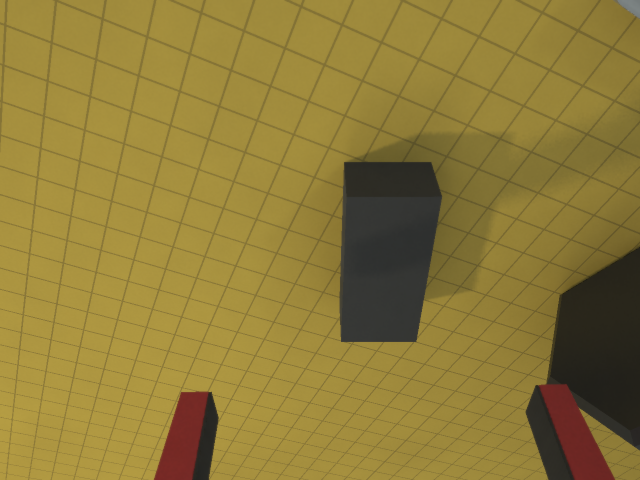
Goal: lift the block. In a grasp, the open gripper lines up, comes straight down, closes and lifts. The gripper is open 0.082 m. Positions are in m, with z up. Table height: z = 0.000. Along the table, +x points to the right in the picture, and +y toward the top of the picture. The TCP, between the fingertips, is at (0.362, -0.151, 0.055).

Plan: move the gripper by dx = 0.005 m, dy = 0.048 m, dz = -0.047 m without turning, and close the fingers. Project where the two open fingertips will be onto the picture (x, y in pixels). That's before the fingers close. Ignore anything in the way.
(236, 155) and (539, 146)

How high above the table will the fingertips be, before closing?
0.009 m

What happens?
The fingers miss it, and close on air.
